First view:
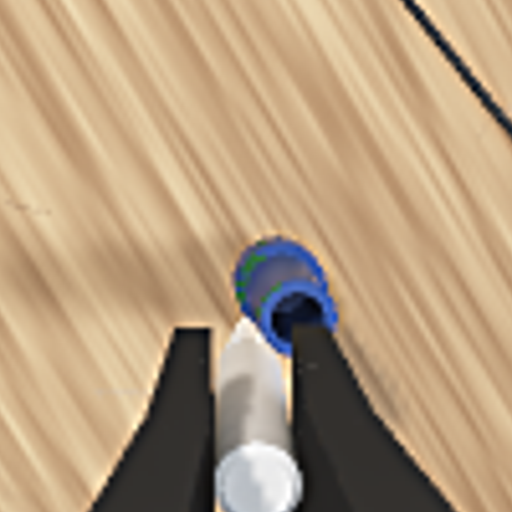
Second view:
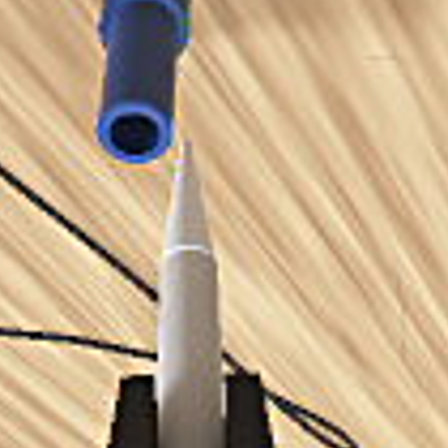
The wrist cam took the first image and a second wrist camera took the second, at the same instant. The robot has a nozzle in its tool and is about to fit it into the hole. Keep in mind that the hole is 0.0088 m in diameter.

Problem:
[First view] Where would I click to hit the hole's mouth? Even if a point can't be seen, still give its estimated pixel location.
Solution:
[297, 319]
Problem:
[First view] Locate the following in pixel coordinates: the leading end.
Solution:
[244, 322]
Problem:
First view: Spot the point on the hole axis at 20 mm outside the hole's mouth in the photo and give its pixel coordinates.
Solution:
[311, 344]
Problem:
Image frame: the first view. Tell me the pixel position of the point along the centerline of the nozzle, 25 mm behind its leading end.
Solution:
[247, 359]
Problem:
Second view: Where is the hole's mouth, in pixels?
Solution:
[134, 134]
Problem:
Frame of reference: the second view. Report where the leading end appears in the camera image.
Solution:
[185, 142]
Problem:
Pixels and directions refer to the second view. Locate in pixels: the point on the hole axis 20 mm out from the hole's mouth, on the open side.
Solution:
[127, 216]
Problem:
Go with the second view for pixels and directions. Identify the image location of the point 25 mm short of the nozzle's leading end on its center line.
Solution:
[188, 246]
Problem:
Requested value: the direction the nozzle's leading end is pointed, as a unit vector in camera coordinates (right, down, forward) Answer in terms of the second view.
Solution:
[0.03, -0.77, 0.64]
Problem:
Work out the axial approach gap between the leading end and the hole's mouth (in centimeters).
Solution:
0.2
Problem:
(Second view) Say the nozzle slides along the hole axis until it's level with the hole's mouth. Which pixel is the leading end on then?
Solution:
[186, 133]
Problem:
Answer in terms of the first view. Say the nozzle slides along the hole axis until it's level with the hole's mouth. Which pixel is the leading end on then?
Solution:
[244, 320]
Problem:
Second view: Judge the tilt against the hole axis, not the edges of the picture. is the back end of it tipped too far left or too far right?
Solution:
right
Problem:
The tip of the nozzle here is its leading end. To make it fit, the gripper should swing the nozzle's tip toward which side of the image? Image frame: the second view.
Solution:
Right
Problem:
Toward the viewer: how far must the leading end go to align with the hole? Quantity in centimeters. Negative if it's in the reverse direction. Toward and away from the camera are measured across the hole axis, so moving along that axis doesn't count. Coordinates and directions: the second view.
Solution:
-0.1
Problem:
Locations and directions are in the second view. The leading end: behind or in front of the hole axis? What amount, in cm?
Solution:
0.1 cm in front
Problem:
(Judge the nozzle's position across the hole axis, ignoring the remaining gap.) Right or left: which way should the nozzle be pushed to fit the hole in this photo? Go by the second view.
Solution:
It should be pushed to the left.
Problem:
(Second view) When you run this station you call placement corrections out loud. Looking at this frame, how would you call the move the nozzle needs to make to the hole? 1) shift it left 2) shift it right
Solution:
1
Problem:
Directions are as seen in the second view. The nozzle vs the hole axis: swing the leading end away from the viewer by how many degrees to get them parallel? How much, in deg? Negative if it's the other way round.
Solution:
-1
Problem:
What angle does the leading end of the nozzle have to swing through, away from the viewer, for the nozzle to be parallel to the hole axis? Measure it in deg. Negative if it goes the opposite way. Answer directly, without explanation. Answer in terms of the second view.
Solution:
-1
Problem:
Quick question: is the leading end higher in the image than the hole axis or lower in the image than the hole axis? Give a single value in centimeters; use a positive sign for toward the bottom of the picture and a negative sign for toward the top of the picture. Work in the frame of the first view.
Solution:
0.0
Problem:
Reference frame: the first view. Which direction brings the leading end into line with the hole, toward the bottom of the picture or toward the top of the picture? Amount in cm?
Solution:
0.0 cm
